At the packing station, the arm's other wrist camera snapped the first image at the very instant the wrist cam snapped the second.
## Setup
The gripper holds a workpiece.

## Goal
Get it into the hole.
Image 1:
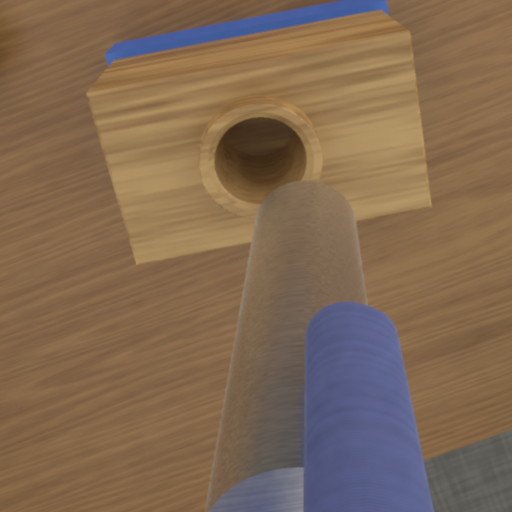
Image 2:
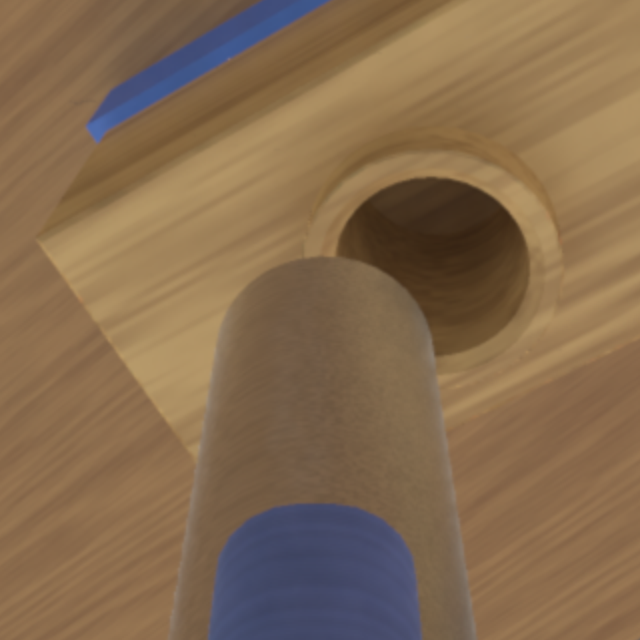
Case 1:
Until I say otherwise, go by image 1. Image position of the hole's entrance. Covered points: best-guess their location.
[260, 163]

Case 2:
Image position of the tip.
[305, 227]

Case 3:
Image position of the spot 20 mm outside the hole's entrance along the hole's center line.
[262, 188]

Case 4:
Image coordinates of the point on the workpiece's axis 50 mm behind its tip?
[303, 338]

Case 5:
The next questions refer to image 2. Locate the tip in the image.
[324, 357]

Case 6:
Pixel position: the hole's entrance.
[431, 274]

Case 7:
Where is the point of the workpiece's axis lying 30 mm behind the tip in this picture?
[323, 483]

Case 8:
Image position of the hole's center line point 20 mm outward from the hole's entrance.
[428, 339]

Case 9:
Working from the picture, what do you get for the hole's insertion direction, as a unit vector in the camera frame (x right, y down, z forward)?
[0.08, -0.38, 0.92]

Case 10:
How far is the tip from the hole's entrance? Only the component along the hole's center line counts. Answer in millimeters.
31 mm

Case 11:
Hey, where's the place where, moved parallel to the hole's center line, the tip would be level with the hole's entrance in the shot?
[342, 255]

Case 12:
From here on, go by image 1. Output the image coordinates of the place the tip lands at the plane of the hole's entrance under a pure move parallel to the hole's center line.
[297, 184]

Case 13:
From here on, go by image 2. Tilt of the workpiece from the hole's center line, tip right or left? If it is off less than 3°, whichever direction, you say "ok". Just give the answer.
left

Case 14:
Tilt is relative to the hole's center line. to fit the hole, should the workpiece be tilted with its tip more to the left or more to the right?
right

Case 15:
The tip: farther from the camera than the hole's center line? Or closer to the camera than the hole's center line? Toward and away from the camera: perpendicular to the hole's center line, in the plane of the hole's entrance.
closer

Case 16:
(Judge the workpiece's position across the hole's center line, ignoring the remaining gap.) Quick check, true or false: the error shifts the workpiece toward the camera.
True

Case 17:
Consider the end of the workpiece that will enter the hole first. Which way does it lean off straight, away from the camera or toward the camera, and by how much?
Away from the camera, 2.5°

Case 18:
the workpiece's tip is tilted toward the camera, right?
no

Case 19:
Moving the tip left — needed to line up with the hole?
no

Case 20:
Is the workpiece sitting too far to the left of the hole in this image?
Yes

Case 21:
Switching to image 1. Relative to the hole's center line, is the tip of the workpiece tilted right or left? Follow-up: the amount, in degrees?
right, 5.1°

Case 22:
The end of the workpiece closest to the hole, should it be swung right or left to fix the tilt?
It should be swung left.
